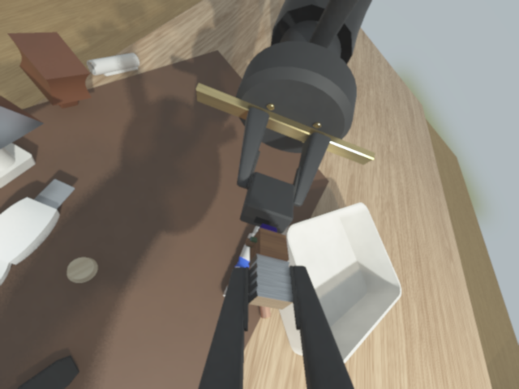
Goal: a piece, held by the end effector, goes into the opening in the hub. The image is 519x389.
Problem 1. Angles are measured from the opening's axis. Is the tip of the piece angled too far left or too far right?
Too far left

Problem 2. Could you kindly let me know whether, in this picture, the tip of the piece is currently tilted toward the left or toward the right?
The tip is tilted toward the left.

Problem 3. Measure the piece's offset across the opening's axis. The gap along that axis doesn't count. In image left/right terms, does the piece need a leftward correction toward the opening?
Yes

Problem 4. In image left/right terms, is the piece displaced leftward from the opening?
No

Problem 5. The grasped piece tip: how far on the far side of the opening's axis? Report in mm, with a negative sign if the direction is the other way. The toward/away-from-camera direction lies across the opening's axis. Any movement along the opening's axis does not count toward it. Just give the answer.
2.6

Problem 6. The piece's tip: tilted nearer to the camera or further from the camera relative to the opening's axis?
further

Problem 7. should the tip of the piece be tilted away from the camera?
no

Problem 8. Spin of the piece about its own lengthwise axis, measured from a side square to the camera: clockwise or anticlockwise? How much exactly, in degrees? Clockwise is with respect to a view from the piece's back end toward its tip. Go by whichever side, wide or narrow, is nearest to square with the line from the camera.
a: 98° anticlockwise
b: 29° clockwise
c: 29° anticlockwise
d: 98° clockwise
b

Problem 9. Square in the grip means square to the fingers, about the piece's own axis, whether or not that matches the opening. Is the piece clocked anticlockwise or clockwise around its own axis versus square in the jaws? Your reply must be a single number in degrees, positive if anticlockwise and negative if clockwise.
-28

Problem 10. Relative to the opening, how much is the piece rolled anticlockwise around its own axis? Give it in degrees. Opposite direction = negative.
-7
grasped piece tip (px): (267, 228)
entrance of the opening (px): (262, 221)
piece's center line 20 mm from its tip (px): (268, 259)
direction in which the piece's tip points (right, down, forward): [-0.01, -0.68, 0.73]
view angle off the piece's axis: 52°
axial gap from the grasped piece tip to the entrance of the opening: 2.0 mm
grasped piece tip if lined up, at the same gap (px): (262, 224)
